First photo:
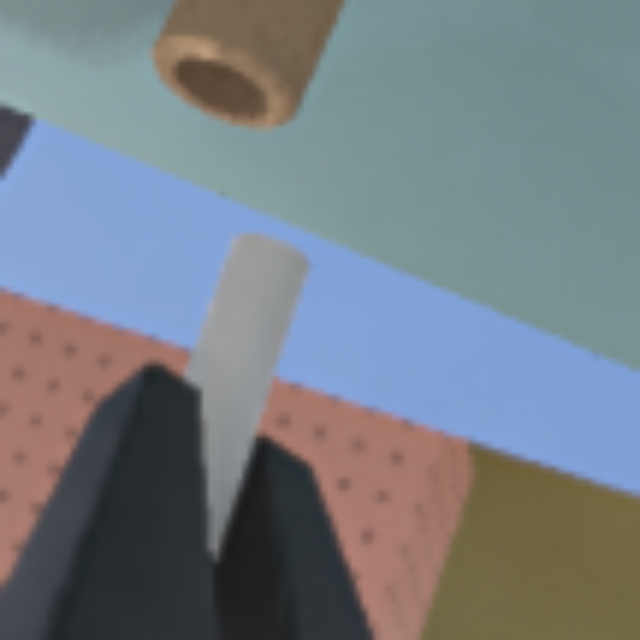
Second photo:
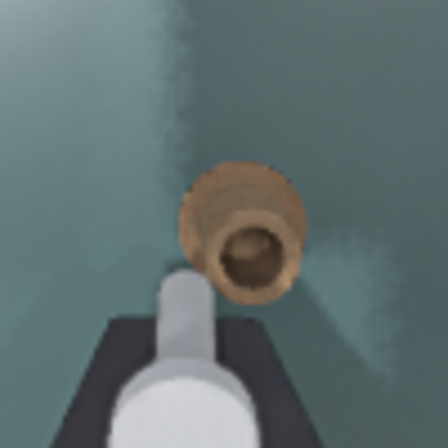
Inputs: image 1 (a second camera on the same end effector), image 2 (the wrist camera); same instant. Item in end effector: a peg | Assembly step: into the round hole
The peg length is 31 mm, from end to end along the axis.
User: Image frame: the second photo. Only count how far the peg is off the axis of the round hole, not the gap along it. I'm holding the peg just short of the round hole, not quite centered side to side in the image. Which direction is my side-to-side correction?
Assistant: Rightward.
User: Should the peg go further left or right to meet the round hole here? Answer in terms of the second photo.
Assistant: right
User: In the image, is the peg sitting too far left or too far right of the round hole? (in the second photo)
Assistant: Left
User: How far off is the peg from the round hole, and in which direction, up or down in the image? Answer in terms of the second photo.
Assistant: 1.5 mm down
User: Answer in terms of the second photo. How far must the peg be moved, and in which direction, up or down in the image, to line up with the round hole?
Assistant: 1.5 mm up
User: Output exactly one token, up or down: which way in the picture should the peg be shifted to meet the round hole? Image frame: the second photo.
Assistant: up
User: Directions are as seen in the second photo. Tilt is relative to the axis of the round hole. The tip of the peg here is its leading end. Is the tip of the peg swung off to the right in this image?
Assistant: Yes.
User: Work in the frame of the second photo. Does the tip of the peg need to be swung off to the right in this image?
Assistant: No.
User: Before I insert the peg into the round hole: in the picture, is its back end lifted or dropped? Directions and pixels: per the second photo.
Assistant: Dropped
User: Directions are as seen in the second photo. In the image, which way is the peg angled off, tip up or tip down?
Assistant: Tip up
